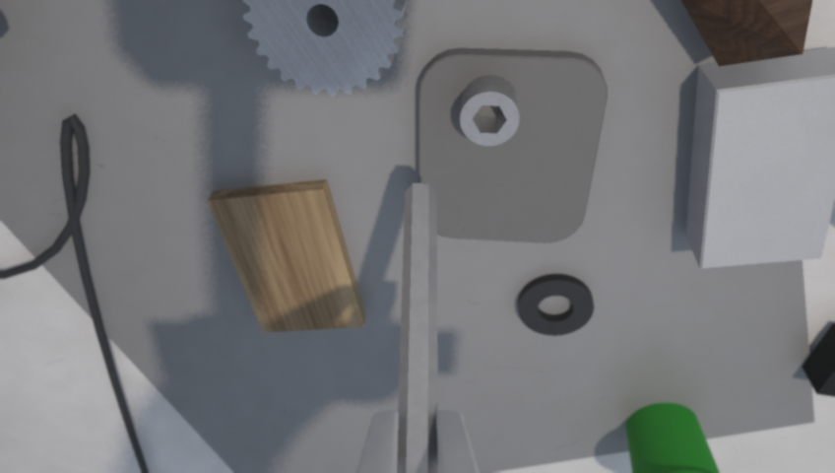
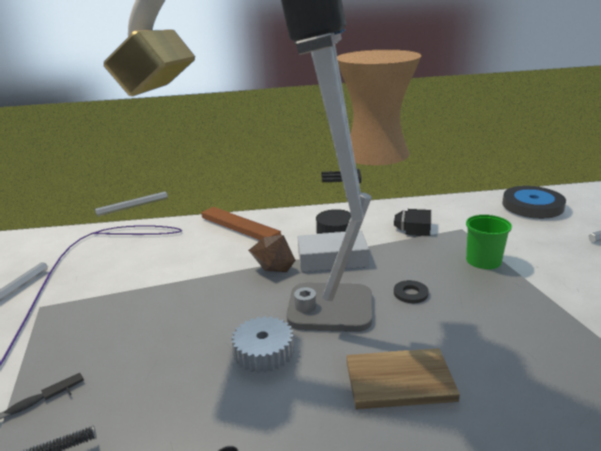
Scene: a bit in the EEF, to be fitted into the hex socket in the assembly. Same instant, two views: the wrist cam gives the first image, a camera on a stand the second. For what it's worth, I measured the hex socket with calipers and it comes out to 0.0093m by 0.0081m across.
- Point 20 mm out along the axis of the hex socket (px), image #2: (303,270)
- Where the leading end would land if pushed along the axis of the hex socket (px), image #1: (423,174)
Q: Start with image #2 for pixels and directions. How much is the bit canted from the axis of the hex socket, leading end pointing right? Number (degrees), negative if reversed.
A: -19.0
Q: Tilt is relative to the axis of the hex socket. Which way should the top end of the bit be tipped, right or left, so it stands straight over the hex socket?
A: It should be tipped left.
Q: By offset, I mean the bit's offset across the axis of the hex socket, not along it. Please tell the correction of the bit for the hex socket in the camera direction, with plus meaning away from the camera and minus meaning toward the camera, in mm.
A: +19.5 mm
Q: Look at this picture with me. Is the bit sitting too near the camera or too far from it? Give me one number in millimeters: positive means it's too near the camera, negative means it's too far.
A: +19.5 mm
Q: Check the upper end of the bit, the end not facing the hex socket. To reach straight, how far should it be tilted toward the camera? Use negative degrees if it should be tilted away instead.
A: 2.0°
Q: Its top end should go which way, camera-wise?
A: Toward the camera.
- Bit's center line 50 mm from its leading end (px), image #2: (350,235)
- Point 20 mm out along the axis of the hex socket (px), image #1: (490,155)
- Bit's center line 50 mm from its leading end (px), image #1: (418,360)
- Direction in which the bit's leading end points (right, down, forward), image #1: [0.01, -0.82, 0.58]
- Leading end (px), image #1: (420,190)
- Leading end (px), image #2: (327,298)
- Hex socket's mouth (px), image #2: (305,293)
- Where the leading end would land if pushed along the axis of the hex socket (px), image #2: (327,308)
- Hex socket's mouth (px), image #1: (489,119)
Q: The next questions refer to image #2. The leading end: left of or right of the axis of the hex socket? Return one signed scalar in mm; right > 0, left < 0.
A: 15.8
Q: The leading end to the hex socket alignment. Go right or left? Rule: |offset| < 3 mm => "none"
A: Left
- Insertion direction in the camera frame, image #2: [0.05, 0.89, 0.46]
